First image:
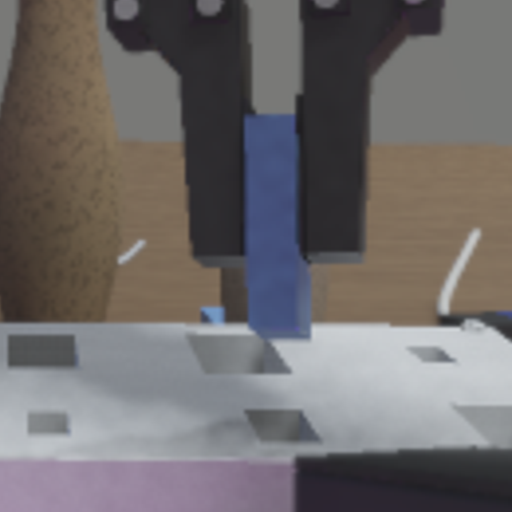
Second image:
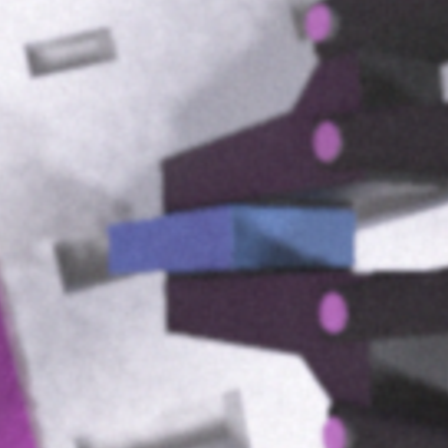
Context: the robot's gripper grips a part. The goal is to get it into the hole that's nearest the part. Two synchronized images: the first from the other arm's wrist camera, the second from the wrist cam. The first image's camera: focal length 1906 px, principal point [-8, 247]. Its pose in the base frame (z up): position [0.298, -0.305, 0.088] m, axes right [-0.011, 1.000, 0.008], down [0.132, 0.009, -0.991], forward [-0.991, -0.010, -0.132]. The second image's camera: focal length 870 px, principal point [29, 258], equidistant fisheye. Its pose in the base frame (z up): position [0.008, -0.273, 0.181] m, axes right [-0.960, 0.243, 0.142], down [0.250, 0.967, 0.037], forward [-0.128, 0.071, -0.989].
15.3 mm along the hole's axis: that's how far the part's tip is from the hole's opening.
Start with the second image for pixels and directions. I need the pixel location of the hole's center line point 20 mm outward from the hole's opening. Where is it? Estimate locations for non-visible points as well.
[148, 256]
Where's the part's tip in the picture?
[166, 249]
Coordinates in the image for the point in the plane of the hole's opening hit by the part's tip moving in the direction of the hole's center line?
[143, 247]
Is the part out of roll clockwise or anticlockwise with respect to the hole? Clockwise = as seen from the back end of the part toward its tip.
clockwise
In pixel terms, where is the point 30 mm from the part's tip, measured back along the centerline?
[266, 240]
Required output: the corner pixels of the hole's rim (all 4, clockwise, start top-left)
[51, 243], [175, 211], [187, 261], [64, 295]
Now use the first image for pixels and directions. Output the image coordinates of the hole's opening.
[281, 425]
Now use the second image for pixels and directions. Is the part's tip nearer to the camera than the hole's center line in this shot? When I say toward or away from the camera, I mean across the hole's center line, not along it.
no
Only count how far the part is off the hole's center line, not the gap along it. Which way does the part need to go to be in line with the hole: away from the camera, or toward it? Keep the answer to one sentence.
It needs to go toward the camera.
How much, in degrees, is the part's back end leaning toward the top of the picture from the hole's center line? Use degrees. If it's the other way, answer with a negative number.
6
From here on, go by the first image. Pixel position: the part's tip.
[280, 335]
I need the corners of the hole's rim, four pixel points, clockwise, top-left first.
[242, 408], [300, 409], [323, 442], [260, 442]
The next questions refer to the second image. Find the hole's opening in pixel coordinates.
[121, 252]
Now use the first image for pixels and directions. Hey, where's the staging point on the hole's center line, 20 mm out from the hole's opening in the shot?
[284, 313]
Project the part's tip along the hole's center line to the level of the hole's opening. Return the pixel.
[278, 419]
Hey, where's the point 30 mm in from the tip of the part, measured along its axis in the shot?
[277, 169]
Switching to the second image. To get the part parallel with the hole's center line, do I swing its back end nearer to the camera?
yes
